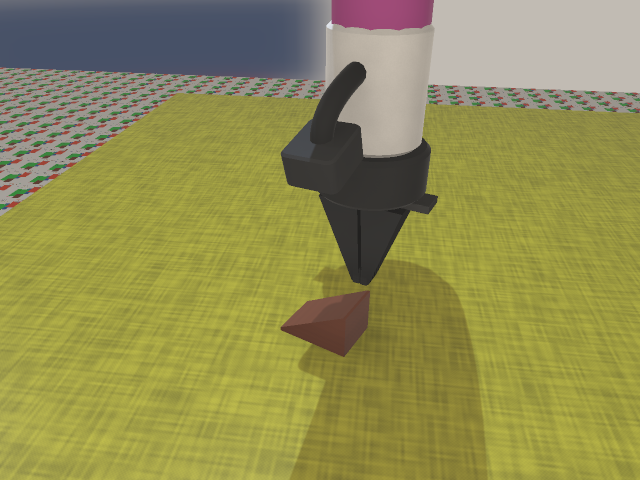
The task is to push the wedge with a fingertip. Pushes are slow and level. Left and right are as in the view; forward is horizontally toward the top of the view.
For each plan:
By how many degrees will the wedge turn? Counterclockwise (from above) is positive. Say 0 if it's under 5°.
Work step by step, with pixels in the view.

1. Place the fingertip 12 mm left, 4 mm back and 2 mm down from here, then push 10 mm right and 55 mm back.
Center of mass: (333, 320)
Path: (349, 283) to (365, 326)
Looking along the push, its line passes 22 mm left of the center of mass.
Pushing on the left turns it clockwise.
Answer: -38
